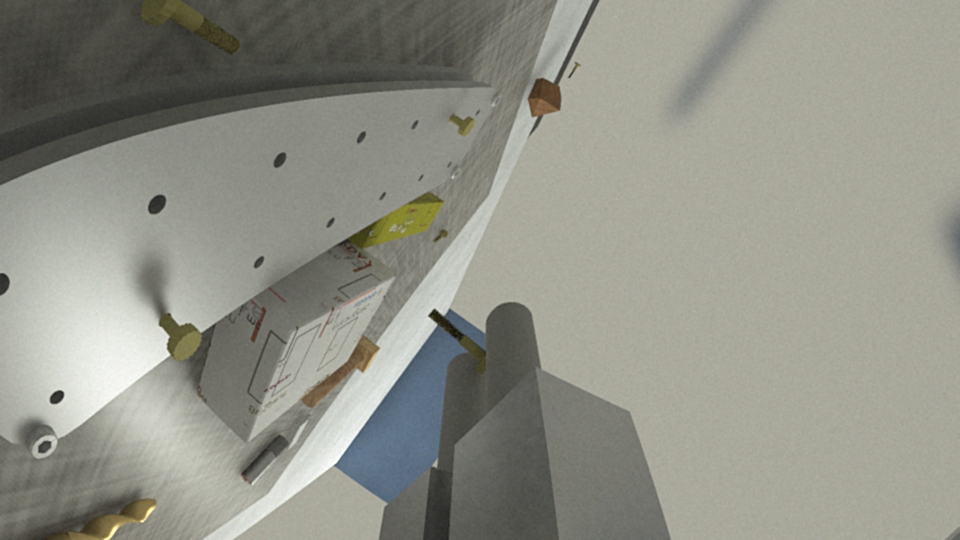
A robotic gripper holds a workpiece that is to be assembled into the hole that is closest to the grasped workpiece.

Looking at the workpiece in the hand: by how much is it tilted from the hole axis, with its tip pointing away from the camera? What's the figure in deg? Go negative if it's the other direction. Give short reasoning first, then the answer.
If it were straight, the workpiece would be seen about 85° from end-on
It's seen about 83° from end-on
Its back end leans 85 - 83 = 2° toward the camera, so its tip points away from the camera
Answer: 2

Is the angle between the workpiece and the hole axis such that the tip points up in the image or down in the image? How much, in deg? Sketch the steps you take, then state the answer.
Tip at x=431, y=312
10 mm back along its center line: x=461, y=338
If it were straight, that would be at x=463, y=335
The difference has a component of 3.6 px down in the image
At about 4.01 px/mm, that's 3.6 / 4.01 = 0.9 mm
Its back end leans asin(0.9 / 10) = 5° that way, so its tip points up in the image
Answer: Up, 5 deg

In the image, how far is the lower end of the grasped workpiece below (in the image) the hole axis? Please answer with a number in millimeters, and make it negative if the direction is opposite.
3.0
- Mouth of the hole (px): x=330, y=222
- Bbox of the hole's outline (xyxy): [326, 217, 334, 227]
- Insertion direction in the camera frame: [-0.82, -0.58, 0.05]
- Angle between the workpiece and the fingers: 67 deg
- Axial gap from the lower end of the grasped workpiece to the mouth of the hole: 36.3 mm
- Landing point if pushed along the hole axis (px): x=323, y=231
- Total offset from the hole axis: 3.1 mm
